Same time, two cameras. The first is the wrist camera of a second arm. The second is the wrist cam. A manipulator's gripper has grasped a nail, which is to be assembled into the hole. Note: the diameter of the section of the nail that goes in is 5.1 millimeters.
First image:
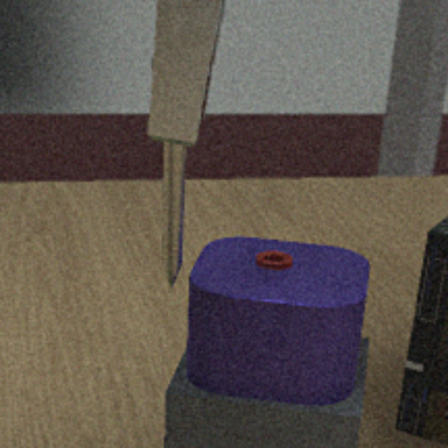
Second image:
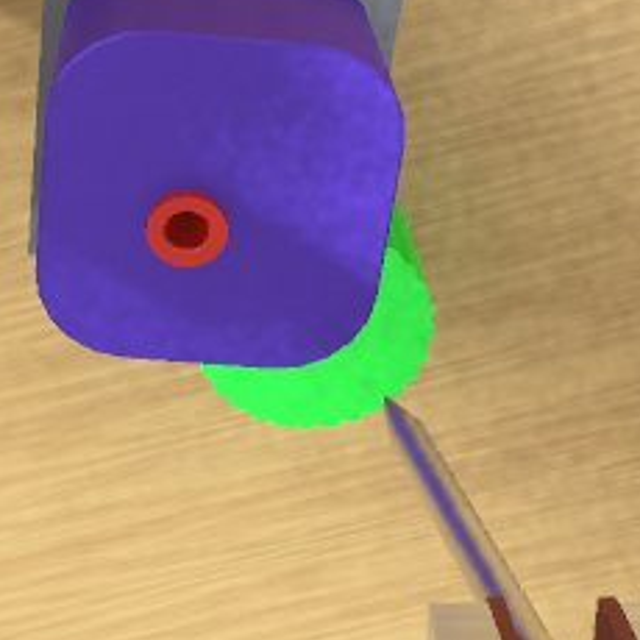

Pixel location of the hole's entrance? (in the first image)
(274, 257)
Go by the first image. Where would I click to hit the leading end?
(171, 287)
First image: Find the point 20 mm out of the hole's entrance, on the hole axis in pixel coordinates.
(280, 184)
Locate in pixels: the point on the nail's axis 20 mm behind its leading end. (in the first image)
(173, 216)
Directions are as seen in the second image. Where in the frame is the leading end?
(385, 398)
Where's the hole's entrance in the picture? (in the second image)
(187, 232)
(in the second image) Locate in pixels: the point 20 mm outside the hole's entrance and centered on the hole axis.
(189, 324)
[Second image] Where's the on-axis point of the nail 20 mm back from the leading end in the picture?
(442, 497)
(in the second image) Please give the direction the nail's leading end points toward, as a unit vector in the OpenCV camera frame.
[-0.20, -0.36, 0.91]
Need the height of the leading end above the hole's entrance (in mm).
0.2 mm
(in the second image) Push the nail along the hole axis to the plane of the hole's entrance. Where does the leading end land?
(385, 397)
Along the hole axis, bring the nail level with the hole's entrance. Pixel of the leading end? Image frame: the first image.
(171, 288)
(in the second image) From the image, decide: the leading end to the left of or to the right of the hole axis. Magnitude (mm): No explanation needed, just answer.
right, 22.2 mm
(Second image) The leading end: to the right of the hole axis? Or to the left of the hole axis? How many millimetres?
right, 22.2 mm
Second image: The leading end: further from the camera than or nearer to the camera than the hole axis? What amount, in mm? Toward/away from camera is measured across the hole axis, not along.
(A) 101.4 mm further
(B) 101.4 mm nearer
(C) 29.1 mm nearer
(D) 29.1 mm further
D
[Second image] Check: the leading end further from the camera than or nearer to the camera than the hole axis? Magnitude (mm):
further, 29.1 mm
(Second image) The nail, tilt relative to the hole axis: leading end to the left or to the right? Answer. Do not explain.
left
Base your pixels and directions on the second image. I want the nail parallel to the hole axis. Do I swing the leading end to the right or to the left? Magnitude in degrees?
right, 11°
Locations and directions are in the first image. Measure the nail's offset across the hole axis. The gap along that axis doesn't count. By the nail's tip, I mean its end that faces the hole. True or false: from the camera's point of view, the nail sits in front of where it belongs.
True
